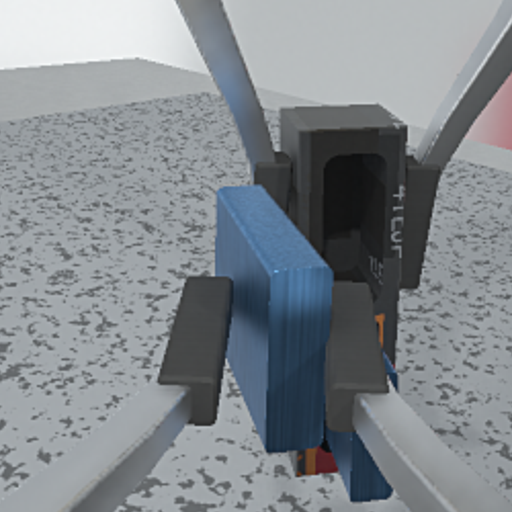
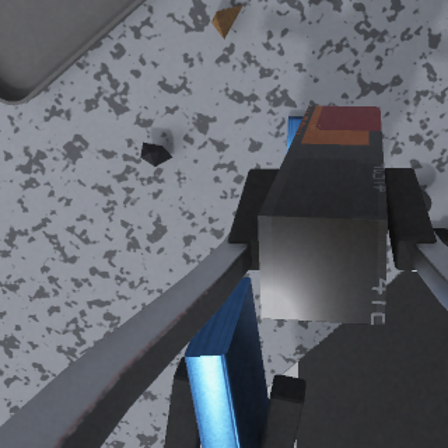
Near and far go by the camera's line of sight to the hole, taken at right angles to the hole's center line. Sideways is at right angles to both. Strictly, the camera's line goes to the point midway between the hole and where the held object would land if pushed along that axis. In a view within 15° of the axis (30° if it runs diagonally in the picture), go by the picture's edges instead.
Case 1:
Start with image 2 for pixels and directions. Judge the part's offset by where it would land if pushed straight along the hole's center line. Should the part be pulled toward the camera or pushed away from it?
pulled
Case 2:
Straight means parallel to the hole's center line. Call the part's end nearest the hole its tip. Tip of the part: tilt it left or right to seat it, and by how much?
Right by 6°
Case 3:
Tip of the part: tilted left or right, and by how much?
Left by 6°
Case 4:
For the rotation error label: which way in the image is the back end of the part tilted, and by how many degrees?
Right, 6°
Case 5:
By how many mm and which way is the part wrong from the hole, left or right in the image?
24.4 mm left
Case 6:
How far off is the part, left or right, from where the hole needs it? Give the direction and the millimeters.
24.4 mm left
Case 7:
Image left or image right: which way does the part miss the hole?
Image left
